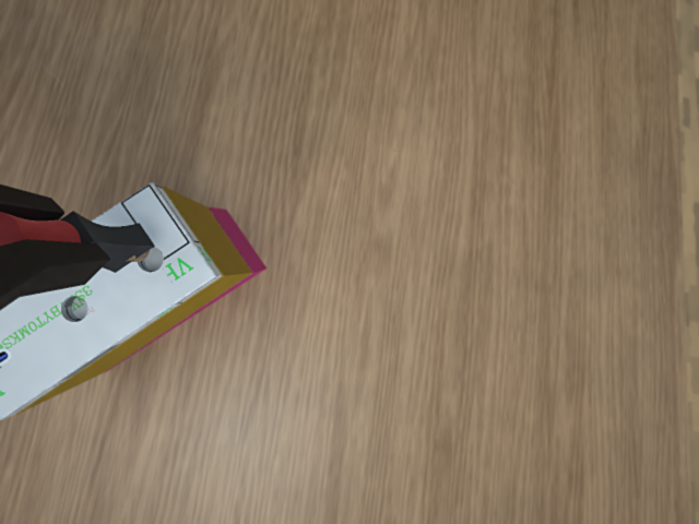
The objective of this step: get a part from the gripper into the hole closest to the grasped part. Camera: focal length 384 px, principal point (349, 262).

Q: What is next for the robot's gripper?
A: Swing the part's rear end 3 deg toward the viewer, pivoting on its tip. Move the part 3.7 mm toward the bottom of the picture and 1.8 mm toward the viewer. Then push it straight in.
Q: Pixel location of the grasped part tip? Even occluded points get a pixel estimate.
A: (137, 248)
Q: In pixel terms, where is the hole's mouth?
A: (150, 259)
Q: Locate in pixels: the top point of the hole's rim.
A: (151, 246)
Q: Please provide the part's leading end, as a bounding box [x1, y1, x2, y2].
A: [124, 236, 149, 261]
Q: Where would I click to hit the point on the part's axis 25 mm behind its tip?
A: (91, 245)
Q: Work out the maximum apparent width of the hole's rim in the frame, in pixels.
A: 27
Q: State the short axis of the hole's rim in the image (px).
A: 26
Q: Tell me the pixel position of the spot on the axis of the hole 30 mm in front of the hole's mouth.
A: (105, 257)
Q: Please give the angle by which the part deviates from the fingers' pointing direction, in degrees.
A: 0
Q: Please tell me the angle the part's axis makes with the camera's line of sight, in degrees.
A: 29
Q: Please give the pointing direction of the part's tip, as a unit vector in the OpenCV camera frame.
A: [0.00, 0.00, 1.00]
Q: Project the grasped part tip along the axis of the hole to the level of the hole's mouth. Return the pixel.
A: (146, 249)
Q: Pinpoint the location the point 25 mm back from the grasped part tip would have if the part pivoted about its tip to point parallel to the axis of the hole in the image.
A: (96, 245)
